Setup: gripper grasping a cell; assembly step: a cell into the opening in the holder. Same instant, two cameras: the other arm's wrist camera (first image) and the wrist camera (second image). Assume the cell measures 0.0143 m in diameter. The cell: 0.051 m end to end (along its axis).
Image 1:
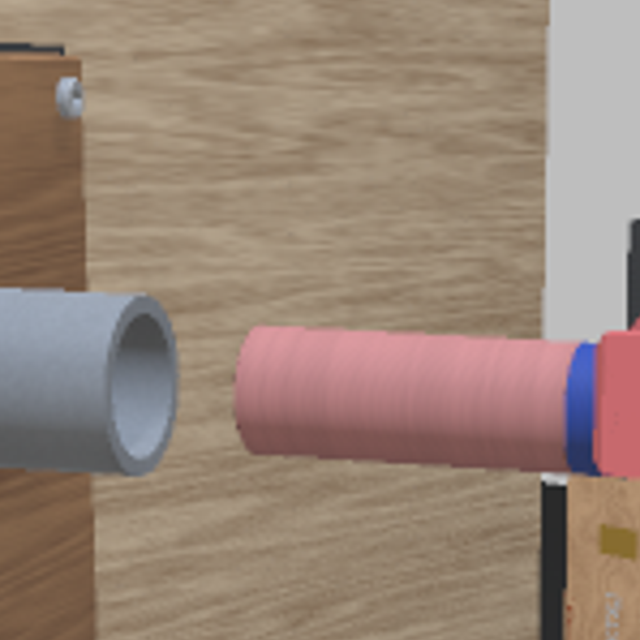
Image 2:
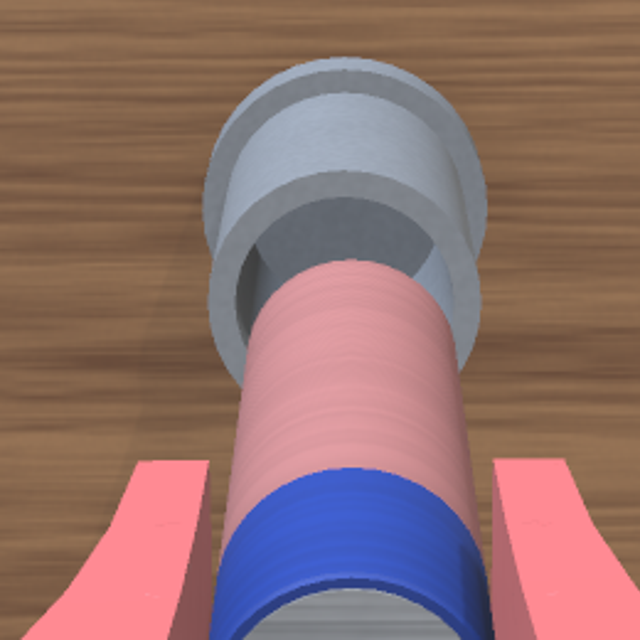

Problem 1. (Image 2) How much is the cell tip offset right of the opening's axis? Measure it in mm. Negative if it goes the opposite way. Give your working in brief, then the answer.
Tip at (351, 359), opening at (344, 303)
Gap along the axis ≈ 13.0 mm
Pushed straight in, it lands at (351, 299)
Its miss has a component of 6.7 px right
Scale that way ≈ 13.52 px/mm
Offset = 6.7 / 13.52 = 0.5 mm
Final answer: 0.5
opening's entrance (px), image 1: (143, 386)
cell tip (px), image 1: (255, 389)
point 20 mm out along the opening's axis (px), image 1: (313, 396)
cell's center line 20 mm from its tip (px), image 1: (429, 399)
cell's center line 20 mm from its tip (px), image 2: (351, 472)
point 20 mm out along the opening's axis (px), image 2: (344, 398)
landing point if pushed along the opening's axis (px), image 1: (145, 383)
